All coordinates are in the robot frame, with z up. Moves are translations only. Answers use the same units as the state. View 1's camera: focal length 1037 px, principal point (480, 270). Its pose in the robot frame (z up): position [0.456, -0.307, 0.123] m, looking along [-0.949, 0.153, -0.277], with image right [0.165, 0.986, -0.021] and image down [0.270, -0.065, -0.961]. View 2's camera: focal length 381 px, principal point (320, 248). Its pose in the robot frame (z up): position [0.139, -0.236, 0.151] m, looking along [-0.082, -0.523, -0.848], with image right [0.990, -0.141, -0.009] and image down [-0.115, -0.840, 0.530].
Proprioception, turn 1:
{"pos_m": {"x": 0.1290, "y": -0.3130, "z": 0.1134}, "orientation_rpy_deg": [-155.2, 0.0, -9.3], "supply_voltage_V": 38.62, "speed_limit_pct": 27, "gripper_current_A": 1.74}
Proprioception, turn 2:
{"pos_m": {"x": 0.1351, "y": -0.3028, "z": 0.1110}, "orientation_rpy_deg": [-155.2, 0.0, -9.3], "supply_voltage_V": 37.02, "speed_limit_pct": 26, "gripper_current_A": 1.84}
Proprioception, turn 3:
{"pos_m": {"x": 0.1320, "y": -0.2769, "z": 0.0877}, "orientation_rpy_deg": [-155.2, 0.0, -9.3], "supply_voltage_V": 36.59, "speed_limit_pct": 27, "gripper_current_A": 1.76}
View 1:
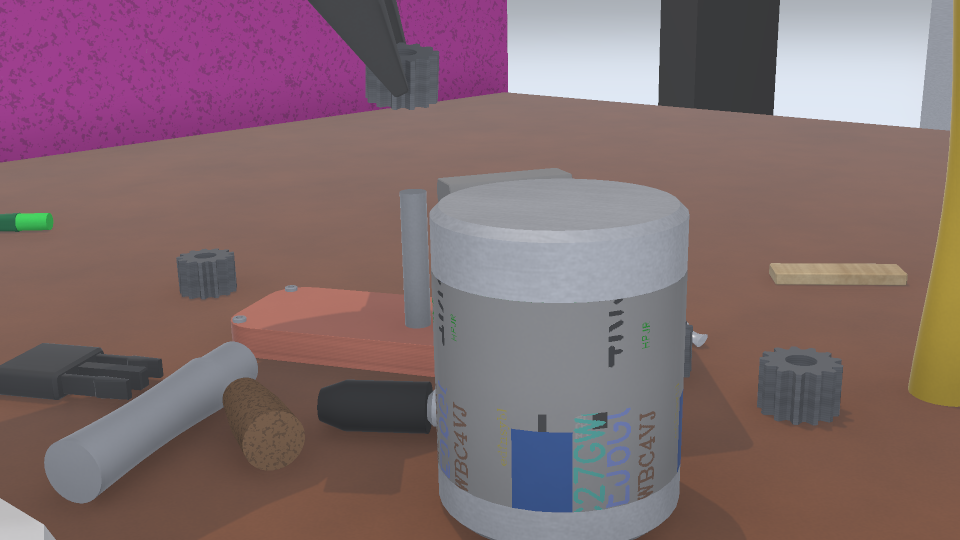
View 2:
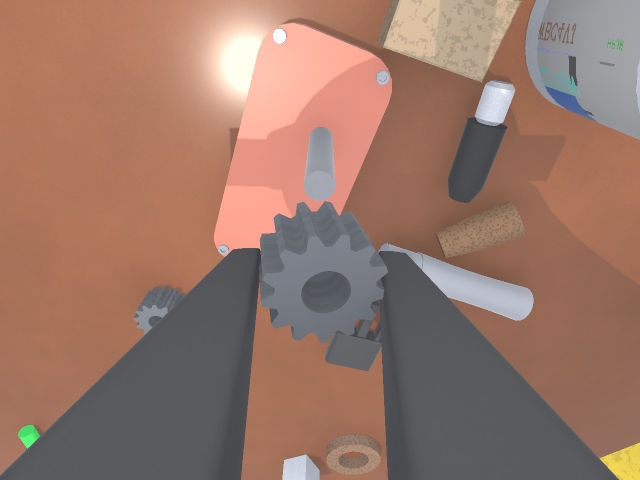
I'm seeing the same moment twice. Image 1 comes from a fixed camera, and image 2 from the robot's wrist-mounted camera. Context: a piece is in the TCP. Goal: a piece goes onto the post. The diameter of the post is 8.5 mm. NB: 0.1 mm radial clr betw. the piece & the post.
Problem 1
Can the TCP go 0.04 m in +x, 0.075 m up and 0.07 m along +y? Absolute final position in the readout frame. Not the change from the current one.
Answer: {"x": 0.1720, "y": -0.2069, "z": 0.1627}
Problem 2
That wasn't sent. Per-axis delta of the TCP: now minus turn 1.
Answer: {"x": 0.0030, "y": 0.0361, "z": -0.0257}
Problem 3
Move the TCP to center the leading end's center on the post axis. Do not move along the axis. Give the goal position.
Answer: {"x": 0.1333, "y": -0.2748, "z": 0.0877}
